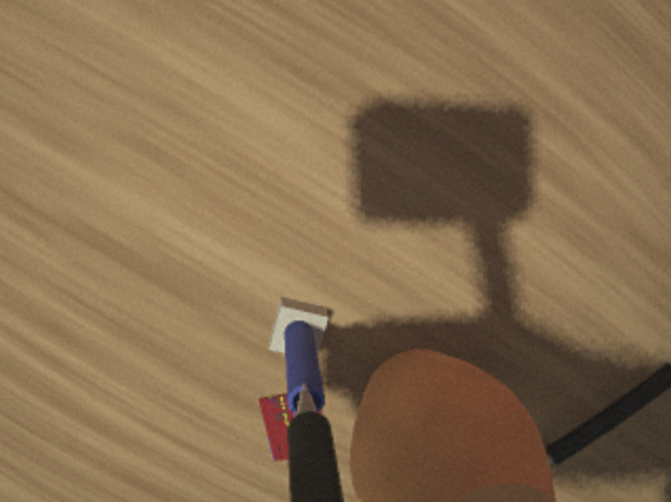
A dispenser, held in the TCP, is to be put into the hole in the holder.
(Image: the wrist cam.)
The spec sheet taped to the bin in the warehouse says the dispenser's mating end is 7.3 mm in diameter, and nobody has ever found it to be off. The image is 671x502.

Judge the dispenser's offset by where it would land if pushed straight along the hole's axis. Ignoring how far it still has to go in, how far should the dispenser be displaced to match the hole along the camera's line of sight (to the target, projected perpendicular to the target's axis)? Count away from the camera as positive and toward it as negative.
+6 mm
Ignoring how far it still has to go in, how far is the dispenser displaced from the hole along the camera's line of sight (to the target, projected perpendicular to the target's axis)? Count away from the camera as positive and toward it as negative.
-6 mm
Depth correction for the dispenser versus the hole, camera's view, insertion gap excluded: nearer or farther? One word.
farther
